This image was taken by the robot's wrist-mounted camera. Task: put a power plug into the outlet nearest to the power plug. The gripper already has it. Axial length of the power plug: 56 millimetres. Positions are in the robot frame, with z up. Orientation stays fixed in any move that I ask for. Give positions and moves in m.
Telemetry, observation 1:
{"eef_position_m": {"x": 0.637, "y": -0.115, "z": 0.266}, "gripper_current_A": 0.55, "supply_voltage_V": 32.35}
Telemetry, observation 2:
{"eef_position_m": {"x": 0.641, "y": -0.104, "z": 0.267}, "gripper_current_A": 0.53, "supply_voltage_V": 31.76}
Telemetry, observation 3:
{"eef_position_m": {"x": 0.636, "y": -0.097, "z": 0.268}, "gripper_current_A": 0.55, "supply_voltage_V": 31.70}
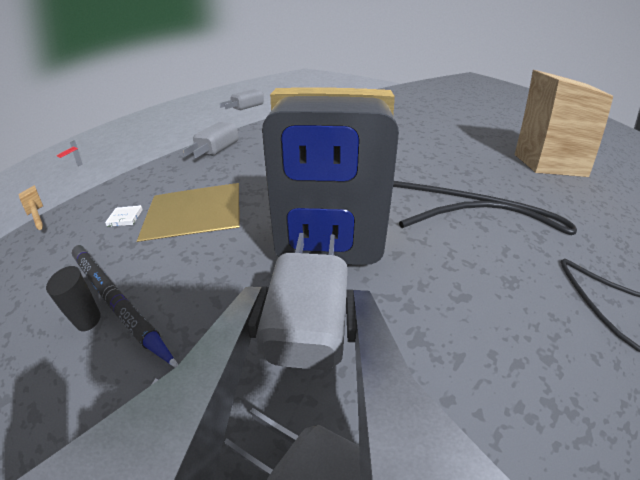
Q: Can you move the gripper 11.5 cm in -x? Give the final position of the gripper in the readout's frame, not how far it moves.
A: {"x": 0.521, "y": -0.097, "z": 0.268}

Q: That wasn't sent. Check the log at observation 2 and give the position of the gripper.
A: {"x": 0.641, "y": -0.104, "z": 0.267}
